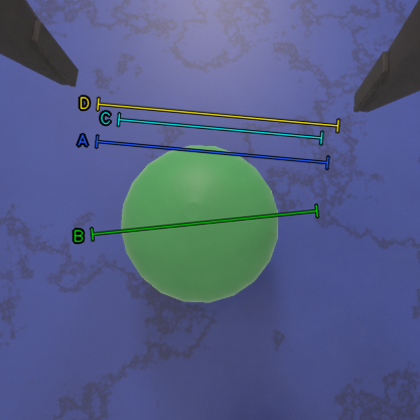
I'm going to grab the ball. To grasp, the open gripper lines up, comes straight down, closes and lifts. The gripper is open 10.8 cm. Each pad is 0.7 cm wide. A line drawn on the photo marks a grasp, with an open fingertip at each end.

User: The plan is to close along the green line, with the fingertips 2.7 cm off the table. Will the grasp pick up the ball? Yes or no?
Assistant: Yes
